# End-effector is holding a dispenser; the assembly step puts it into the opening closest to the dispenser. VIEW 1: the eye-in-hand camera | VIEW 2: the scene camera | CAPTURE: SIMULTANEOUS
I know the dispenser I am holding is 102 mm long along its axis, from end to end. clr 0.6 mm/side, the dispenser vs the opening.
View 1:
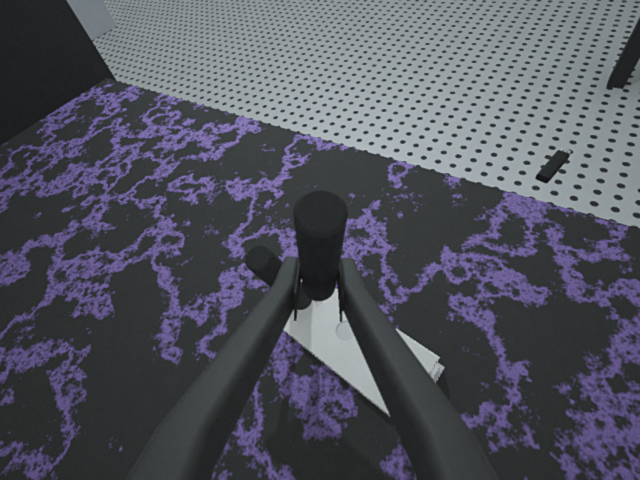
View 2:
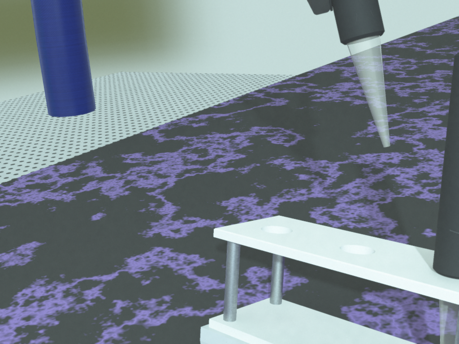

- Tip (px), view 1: [318, 305]
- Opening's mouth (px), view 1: [345, 330]
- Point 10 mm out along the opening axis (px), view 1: [341, 326]
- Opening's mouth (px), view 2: [357, 249]
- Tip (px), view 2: [386, 146]
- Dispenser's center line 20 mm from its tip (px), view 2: [373, 86]
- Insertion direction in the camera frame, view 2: [-0.05, 0.99, 0.15]
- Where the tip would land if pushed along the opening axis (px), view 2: [377, 254]
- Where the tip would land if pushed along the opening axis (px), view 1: [335, 322]

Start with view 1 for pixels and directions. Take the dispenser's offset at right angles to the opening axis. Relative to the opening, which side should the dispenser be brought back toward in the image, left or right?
Right

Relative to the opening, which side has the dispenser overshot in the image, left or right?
Left

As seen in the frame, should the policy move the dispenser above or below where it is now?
Below

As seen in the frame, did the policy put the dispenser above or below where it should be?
Above

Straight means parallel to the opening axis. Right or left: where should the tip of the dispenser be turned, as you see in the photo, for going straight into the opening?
right

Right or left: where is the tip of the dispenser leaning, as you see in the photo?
left

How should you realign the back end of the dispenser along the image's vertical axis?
Tilt it up

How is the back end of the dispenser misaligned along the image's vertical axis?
Tilted down
